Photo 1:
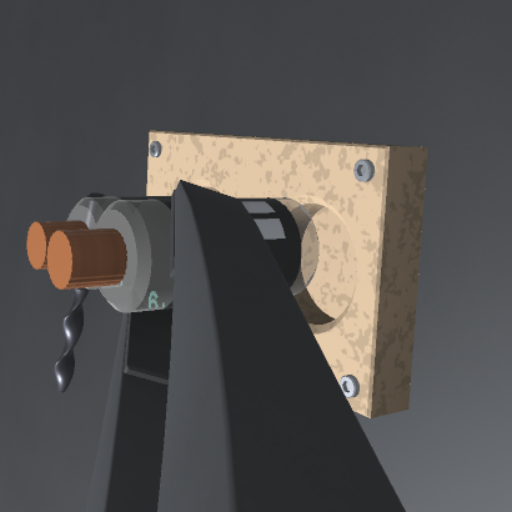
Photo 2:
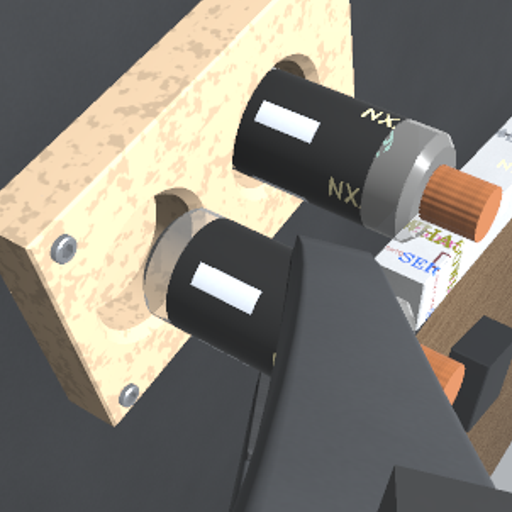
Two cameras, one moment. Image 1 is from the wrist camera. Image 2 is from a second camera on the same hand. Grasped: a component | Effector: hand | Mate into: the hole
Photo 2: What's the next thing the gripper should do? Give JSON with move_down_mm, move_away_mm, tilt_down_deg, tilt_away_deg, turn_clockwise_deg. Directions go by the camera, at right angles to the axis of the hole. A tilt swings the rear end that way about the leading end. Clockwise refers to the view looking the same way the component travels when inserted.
{"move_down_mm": 3.1, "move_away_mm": -5.5, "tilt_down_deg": 0, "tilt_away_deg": 0, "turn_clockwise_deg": 0}

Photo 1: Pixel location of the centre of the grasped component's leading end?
[290, 246]

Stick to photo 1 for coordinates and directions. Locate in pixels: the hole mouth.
[305, 264]

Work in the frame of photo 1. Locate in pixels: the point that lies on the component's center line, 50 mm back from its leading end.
[104, 257]

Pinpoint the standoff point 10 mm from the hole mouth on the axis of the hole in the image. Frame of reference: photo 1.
[272, 266]

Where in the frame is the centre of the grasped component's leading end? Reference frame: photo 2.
[175, 259]

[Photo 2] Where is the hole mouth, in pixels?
[154, 267]

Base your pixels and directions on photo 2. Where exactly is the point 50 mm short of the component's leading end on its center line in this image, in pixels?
[398, 369]

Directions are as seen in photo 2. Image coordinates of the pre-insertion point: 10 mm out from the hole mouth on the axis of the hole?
[195, 288]

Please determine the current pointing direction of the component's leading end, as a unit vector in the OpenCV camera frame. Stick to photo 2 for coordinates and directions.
[-0.83, -0.40, 0.38]

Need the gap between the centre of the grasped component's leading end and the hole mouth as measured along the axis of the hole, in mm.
0.2 mm

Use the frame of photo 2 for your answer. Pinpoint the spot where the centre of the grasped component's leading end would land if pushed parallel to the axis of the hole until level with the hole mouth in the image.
[174, 259]

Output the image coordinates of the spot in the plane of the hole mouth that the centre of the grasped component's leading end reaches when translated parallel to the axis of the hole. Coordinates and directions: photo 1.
[291, 246]
